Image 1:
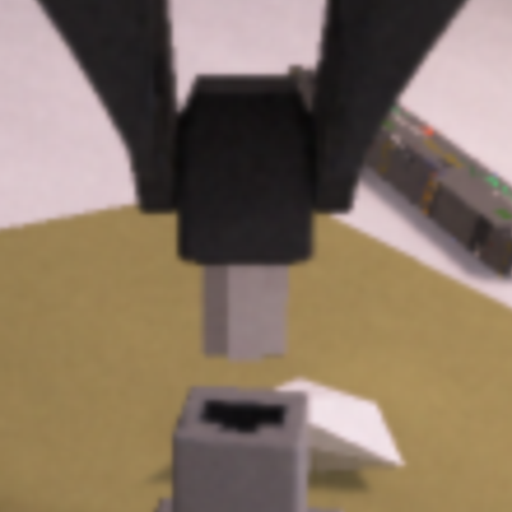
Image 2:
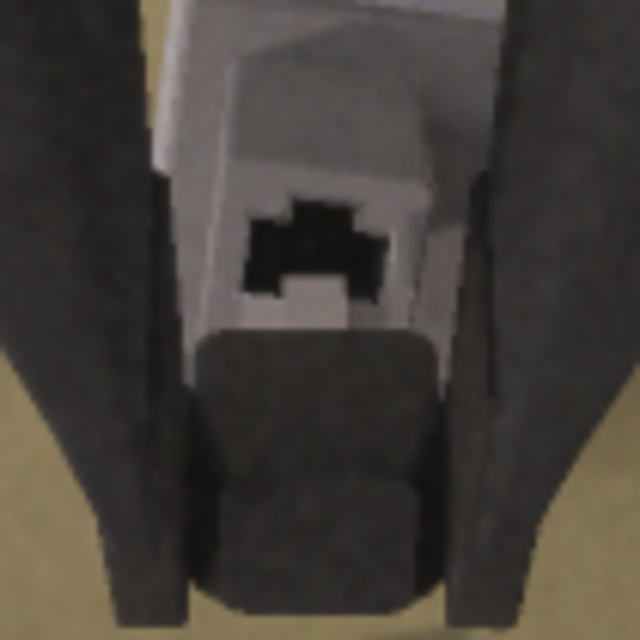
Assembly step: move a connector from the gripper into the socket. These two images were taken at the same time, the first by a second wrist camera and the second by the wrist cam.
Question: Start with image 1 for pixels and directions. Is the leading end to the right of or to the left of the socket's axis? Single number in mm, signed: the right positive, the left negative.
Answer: 0
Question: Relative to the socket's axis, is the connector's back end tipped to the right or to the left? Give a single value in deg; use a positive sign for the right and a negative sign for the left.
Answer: 0
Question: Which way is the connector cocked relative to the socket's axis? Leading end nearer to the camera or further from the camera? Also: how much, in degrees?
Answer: 0°
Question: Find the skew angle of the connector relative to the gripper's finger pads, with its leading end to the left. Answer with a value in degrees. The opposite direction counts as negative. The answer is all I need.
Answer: 0
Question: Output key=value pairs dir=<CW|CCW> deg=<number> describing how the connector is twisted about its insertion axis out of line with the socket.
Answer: dir=CCW deg=8
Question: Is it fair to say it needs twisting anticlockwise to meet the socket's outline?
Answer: No
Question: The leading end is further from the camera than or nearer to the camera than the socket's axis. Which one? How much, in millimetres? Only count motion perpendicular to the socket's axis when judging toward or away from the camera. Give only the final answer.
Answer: Further, 3 mm
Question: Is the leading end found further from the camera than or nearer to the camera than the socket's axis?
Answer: Further
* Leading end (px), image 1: [244, 345]
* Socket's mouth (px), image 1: [243, 413]
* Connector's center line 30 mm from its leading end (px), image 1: [245, 141]
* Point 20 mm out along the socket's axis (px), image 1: [243, 283]
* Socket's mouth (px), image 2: [315, 264]
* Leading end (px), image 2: [313, 339]
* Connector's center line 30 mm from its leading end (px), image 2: [316, 497]
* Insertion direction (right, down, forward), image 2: [0.00, -0.56, 0.83]
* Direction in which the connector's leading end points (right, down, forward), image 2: [0.00, -0.55, 0.83]
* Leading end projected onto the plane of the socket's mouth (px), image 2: [313, 298]
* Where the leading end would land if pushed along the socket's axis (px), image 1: [244, 404]
